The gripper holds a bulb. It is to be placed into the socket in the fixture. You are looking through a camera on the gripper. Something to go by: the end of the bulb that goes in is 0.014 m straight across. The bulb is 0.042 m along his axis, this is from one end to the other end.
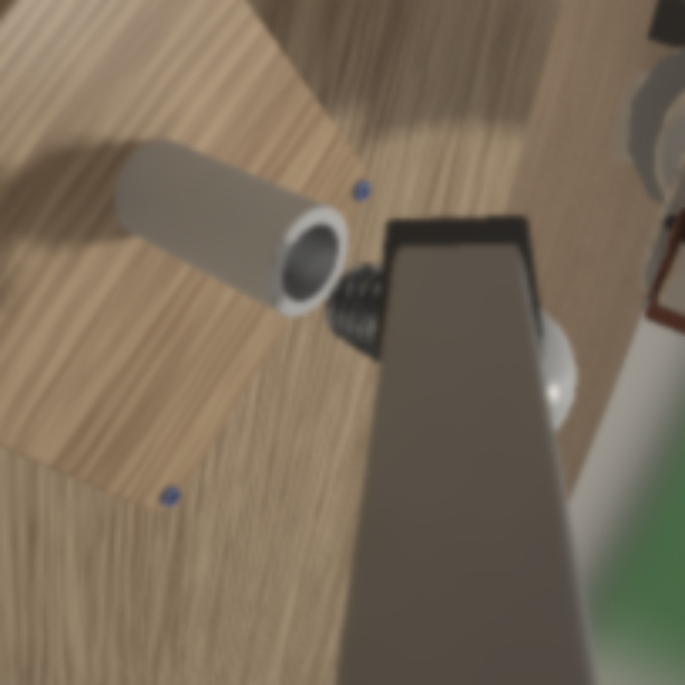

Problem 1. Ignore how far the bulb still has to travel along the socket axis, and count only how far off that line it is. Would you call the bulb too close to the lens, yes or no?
Yes
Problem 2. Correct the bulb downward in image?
No
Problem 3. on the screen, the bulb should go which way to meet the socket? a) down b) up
b
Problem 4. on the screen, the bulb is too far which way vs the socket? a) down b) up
a
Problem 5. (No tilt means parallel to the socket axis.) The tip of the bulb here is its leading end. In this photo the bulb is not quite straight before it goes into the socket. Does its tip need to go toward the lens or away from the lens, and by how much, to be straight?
Toward the lens, 8°
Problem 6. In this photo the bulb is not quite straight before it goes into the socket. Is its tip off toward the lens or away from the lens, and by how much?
Away from the lens, 8°
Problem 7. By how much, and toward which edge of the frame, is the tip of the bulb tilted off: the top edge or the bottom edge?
4° toward the top edge
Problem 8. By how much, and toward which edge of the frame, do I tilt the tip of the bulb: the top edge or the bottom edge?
4° toward the bottom edge
